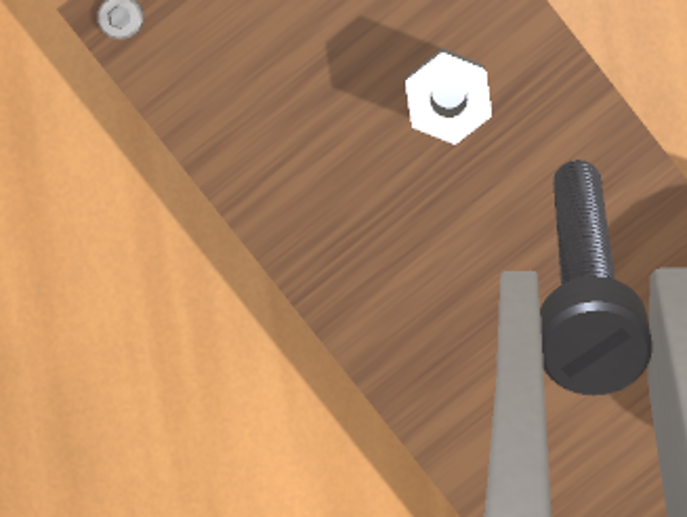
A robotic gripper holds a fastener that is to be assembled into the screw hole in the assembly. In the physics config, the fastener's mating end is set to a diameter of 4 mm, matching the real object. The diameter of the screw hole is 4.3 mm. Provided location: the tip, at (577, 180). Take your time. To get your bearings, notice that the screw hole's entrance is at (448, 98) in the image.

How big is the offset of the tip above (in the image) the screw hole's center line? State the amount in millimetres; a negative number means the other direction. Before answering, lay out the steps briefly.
Tip at (577, 180), screw hole at (448, 98)
Gap along the axis ≈ 44.2 mm
Pushed straight in, it lands at (542, 129)
Its miss has a component of 31.3 px toward the bottom of the picture
Scale that way ≈ 8.98 px/mm
Offset = 31.3 / 8.98 = 3.5 mm
=> -3.5
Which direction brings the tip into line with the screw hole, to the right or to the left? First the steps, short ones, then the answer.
Tip at (577, 180), screw hole at (448, 98)
Gap along the axis ≈ 44.2 mm
Pushed straight in, it lands at (542, 129)
Its miss has a component of 93.5 px to the right
Scale that way ≈ 8.99 px/mm
Offset = 93.5 / 8.99 = 10.4 mm
=> left
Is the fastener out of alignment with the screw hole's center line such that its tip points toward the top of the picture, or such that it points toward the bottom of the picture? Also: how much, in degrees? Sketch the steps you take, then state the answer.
Tip at (577, 180)
20 mm back along its center line: (592, 325)
If it were straight, that would be at (603, 217)
The difference has a component of 111.4 px toward the bottom of the picture
At about 14.65 px/mm, that's 111.4 / 14.65 = 7.6 mm
Its tail end leans asin(7.6 / 20) = 22° that way, so its tip points toward the top of the picture
=> 22 degrees up
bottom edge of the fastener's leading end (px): (576, 201)
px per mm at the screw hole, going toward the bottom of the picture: 9.0
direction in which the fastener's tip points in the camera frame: [0.00, -0.40, 0.91]
